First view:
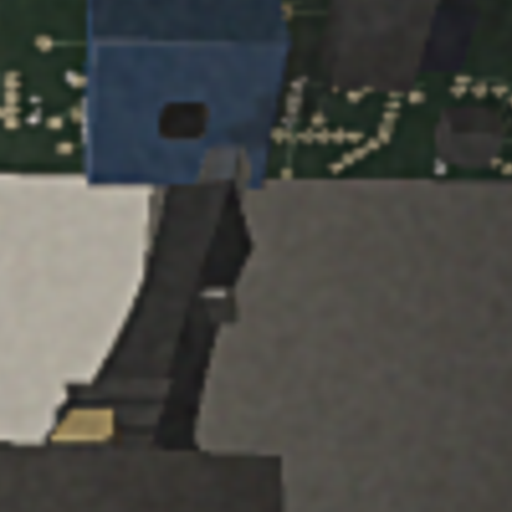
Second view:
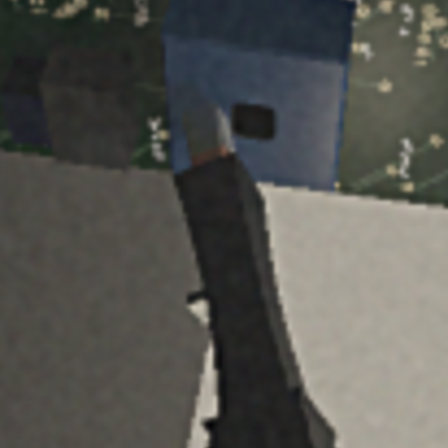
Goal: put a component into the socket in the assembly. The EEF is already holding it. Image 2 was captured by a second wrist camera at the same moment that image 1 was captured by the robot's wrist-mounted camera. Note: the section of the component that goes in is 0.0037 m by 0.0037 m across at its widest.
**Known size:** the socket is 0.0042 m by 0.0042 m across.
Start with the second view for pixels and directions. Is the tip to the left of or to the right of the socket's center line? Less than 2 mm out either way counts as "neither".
Left
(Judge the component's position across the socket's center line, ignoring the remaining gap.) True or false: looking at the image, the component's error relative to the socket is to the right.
False
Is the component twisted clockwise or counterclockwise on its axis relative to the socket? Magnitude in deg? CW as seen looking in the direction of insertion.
Can't tell exactly from this view: somewhere between 7 degrees clockwise and 29 degrees counterclockwise. I'd look again from closer, or from another side.
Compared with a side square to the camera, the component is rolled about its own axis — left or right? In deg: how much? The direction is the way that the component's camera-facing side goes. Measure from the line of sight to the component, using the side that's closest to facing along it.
Can't tell exactly from this view: probably between 32 degrees left and 5 degrees right. I'd look again from closer, or from another side.
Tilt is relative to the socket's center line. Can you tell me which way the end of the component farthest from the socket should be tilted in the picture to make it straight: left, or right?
Left
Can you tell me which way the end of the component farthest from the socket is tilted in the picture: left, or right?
Right
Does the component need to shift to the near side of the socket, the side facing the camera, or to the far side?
far
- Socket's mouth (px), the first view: [184, 121]
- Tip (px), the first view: [230, 161]
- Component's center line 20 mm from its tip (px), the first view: [180, 305]
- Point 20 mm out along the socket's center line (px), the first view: [204, 282]
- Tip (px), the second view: [204, 118]
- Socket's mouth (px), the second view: [253, 122]
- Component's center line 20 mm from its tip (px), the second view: [241, 290]
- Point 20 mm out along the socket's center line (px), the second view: [221, 276]
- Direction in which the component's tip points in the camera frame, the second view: [-0.23, -0.85, 0.47]
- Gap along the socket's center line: 2.9 mm
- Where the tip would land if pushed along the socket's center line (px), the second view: [209, 98]
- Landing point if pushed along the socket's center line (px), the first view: [226, 140]
